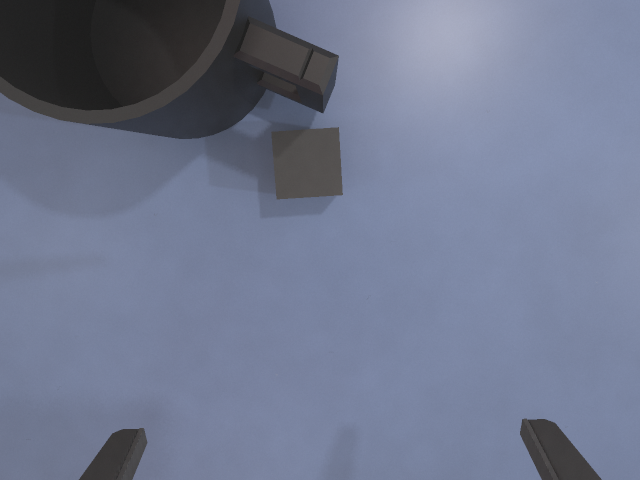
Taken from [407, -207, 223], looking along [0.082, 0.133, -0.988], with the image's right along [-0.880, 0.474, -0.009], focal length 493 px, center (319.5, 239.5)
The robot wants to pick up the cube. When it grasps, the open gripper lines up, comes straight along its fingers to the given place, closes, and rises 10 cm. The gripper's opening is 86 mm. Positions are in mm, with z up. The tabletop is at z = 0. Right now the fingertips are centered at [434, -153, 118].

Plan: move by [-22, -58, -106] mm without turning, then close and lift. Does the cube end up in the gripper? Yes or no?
Yes

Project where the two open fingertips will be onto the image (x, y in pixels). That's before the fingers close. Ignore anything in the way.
[208, 164] and [411, 157]

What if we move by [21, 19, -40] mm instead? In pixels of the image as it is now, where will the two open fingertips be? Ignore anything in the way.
[166, 443] and [436, 436]

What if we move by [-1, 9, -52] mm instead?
[216, 370] and [471, 363]

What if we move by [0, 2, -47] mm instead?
[200, 359] and [465, 352]

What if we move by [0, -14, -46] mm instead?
[175, 320] and [445, 313]
